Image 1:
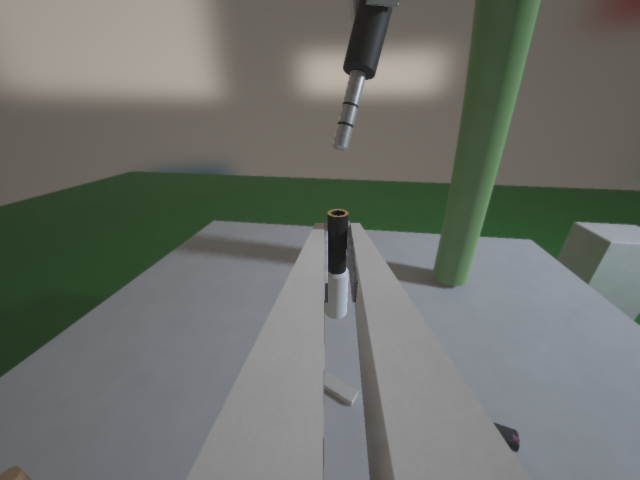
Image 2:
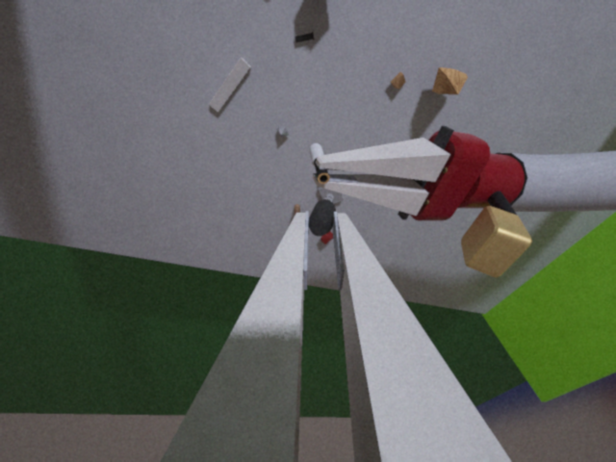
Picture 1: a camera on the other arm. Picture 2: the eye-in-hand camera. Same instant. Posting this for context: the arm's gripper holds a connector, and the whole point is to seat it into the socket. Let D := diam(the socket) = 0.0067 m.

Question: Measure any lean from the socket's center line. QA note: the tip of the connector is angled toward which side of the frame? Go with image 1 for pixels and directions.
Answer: Left
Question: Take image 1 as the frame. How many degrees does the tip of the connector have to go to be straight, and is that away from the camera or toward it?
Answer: 18.4°, away from the camera
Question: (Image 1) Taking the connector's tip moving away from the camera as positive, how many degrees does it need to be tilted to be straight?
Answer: 18.4°
